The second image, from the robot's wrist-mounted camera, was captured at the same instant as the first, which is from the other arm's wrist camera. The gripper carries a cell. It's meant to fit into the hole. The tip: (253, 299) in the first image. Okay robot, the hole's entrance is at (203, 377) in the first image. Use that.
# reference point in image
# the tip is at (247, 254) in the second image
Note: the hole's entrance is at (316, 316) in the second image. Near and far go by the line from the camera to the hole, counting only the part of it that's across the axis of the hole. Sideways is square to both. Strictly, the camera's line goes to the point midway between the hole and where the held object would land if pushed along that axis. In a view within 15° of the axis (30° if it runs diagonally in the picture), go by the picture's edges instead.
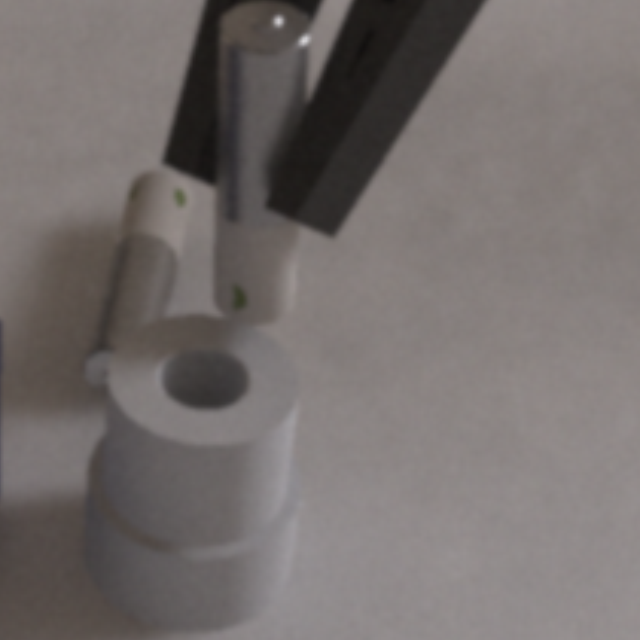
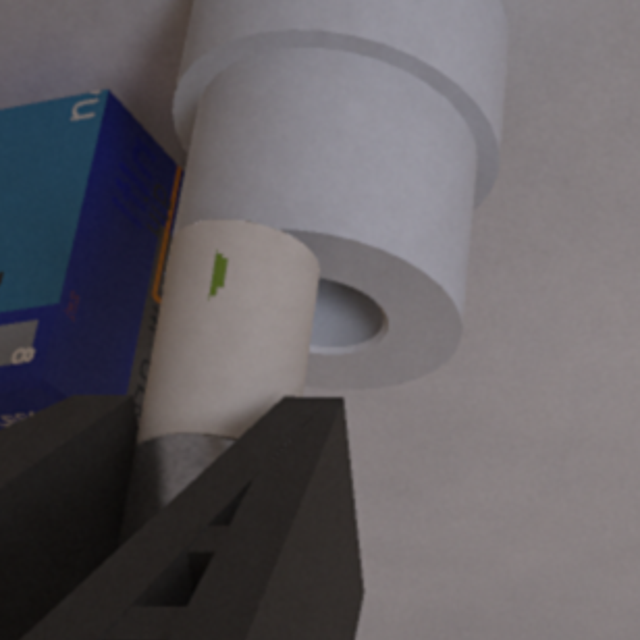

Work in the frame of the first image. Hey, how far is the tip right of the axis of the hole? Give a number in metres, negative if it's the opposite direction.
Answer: 0.0052
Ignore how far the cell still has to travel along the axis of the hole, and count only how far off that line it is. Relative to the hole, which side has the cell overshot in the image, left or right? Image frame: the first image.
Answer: Right
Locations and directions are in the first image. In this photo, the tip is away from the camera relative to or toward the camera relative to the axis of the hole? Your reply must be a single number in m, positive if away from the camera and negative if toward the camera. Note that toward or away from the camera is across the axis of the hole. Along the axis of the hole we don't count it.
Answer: 0.0124
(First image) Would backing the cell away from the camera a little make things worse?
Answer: Yes
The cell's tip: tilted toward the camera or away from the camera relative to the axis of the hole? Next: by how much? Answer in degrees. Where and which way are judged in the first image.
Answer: 3 degrees away
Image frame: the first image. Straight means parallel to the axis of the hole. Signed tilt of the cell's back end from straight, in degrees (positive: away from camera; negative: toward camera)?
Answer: -3°
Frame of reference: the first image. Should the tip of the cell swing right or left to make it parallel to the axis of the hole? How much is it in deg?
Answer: 3 degrees left
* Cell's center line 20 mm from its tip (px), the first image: (258, 182)
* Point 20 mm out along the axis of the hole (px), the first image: (215, 256)
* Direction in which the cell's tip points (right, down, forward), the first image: [0.06, 0.75, 0.66]
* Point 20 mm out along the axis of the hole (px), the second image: (285, 533)
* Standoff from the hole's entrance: 0.0032 m
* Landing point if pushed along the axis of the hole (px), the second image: (253, 218)
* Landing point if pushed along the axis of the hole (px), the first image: (251, 318)
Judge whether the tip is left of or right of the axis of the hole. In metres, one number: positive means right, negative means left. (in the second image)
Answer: -0.0058
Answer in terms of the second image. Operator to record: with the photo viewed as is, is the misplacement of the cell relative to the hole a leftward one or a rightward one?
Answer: Leftward
